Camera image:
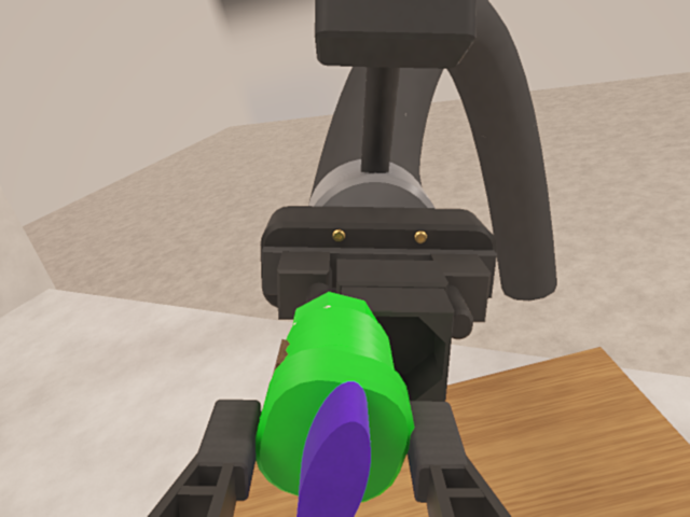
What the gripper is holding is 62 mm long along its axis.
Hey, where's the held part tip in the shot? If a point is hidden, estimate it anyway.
(334, 333)

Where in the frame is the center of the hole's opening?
(395, 360)

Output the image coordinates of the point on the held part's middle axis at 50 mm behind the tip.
(333, 448)

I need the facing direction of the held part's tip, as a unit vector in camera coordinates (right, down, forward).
[-0.01, -0.33, 0.94]

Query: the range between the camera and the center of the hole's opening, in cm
16.4 cm

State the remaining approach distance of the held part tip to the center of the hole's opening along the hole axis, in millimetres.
0.7 mm

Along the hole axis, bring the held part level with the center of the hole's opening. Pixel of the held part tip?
(334, 332)

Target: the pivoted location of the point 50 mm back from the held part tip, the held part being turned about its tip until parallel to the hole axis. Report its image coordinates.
(333, 448)

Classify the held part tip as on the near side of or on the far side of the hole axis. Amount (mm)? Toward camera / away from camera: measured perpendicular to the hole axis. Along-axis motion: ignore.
Near side, 11.2 mm

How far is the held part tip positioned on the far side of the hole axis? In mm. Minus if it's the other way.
-11.2
